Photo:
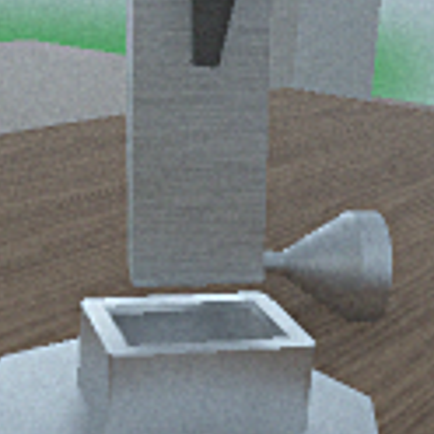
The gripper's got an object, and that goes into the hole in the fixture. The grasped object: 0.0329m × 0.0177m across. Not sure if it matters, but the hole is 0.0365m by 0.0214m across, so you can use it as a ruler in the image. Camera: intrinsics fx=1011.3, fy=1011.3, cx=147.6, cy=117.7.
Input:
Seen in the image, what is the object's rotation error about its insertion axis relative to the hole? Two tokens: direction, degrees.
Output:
clockwise 9
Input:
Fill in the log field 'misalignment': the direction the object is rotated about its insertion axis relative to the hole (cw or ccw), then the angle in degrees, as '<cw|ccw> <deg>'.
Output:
cw 9
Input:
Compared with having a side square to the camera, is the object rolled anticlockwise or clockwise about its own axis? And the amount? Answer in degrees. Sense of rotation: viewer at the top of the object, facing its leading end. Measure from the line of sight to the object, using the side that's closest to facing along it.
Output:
9° anticlockwise
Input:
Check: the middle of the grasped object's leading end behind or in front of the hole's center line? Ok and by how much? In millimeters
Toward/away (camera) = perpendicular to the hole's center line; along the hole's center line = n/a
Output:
Hard to tell from this view: probably between 10.0 mm behind and 20.0 mm behind. A closer look or another angle would help.
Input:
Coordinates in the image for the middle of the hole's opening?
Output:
(194, 321)
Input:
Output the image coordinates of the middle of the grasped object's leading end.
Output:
(193, 273)
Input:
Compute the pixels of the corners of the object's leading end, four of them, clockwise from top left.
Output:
(129, 264), (247, 260), (260, 282), (135, 287)
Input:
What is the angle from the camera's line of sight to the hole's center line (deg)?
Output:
68
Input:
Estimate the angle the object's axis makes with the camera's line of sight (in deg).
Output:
70
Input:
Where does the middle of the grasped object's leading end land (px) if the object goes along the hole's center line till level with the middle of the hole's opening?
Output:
(192, 294)
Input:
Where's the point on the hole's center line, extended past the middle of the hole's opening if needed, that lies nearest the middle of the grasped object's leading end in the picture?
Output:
(196, 298)
